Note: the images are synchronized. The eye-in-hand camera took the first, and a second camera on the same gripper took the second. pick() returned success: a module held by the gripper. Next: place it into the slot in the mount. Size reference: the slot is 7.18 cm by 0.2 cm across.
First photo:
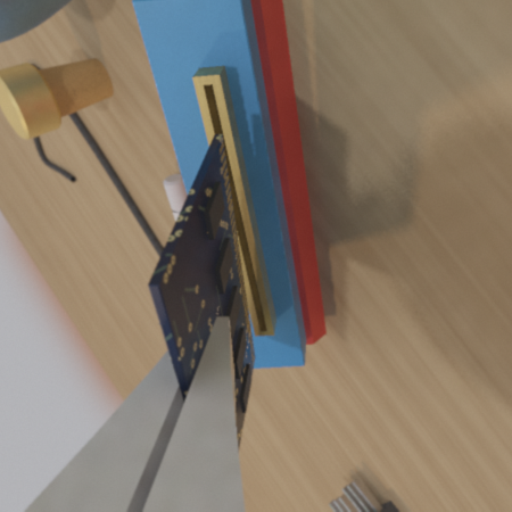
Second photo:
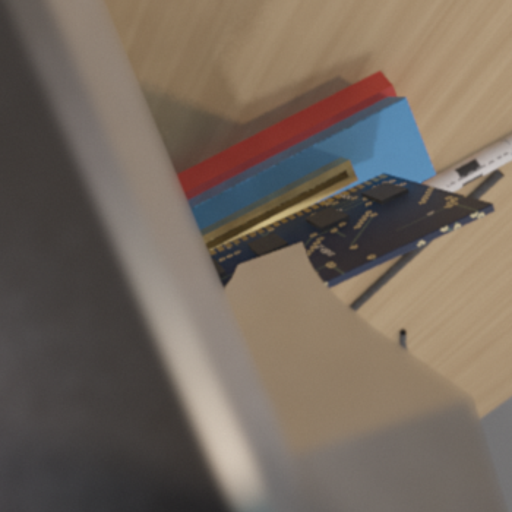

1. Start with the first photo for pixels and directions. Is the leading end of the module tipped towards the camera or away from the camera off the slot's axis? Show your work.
If it were straight, the module would be seen about 41° from end-on
It's seen about 44° from end-on
Its tail end leans 44 - 41 = 3° away from the camera, so its leading end points towards the camera
Final answer: Towards
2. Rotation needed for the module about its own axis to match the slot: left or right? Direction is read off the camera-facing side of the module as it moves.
Left
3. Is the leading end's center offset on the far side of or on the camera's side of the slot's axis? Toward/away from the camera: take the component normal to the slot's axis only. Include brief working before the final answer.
The first photo: leading end at (238, 264), slot at (240, 227)
The second photo: leading end at (249, 235), slot at (215, 242)
Let g be the gap along the axis, d the offset away from the first photo's camera, and s the offset to the right in the first photo
s ≈ 1.8 mm
In the first photo it looks 8.7 mm out along the axis: 0.6 g + 0.8 d - 0.01 s = 8.7
In the second photo it looks 7.5 mm across the axis (right is positive): 0.89 d + 0.46 s = 7.5
Solving: g = 4.5 mm, d = 7.5 mm
Final answer: Far side
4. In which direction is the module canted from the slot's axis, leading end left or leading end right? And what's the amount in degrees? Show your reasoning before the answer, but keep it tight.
Leading end at (238, 264)
10 mm back along its center line: (231, 294)
If it were straight, that would be at (231, 292)
The difference has a component of 0.2 px left
At about 4.46 px/mm, that's 0.2 / 4.46 = 0.0 mm
Its tail end leans asin(0.0 / 10) = 0° that way
Final answer: 0°
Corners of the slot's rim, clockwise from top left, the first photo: (204, 90), (213, 89), (266, 328), (259, 328)
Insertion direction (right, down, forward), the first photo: [0.01, -0.54, 0.84]
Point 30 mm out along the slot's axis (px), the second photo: (238, 278)
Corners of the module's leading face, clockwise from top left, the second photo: (110, 294), (378, 175), (380, 181), (113, 300)
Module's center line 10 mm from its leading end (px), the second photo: (261, 246)
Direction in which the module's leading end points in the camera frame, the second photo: [-0.24, -0.22, 0.95]
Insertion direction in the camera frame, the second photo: [-0.18, -0.22, 0.96]
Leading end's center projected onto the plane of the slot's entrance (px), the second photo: (245, 231)
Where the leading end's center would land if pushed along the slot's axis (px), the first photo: (241, 252)
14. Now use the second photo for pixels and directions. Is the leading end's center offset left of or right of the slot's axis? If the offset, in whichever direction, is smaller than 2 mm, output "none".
Right
